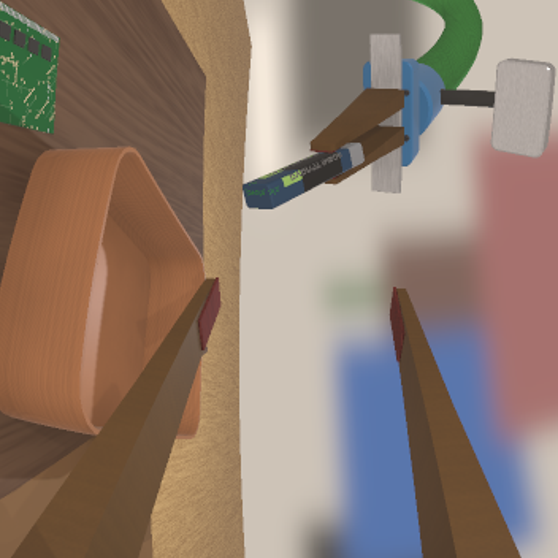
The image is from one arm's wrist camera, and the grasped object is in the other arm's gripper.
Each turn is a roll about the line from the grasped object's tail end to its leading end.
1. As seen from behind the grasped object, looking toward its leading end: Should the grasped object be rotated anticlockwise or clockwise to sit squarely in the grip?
Anticlockwise
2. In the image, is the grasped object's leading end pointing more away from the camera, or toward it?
Toward
